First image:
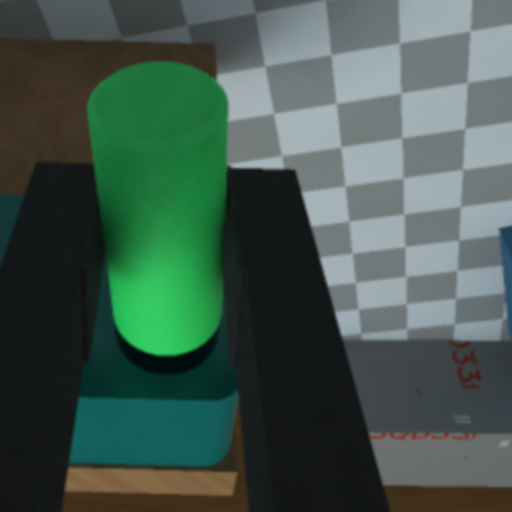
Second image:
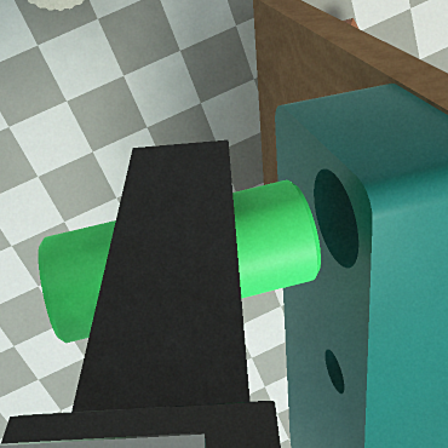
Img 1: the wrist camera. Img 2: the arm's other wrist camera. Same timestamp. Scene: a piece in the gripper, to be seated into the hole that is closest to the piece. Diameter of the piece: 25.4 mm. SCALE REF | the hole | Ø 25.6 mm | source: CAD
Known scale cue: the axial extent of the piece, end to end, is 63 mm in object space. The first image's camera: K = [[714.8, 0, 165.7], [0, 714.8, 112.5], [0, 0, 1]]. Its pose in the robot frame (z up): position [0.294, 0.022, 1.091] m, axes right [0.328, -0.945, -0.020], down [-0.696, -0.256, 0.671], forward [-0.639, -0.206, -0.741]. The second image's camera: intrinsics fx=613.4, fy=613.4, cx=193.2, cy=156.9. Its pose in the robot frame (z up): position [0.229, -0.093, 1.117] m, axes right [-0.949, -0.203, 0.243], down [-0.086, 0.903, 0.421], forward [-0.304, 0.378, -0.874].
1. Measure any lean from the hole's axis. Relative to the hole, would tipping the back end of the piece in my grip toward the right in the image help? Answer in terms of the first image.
Yes
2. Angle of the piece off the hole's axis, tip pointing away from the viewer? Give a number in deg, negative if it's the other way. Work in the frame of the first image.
-3
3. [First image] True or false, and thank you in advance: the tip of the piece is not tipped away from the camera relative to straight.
True
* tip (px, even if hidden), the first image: (167, 310)
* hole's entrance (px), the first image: (166, 325)
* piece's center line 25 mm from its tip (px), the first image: (164, 239)
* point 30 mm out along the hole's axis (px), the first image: (169, 250)
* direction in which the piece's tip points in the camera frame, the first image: [0.03, 0.77, 0.63]
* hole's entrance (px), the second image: (334, 218)
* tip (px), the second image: (303, 228)
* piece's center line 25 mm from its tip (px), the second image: (206, 252)
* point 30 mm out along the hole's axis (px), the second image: (221, 244)
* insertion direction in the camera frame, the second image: [0.96, -0.20, 0.17]
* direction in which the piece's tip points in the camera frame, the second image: [0.97, -0.22, 0.11]
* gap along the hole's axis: 9.0 mm
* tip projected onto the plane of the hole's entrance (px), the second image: (336, 220)
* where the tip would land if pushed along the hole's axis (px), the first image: (167, 330)
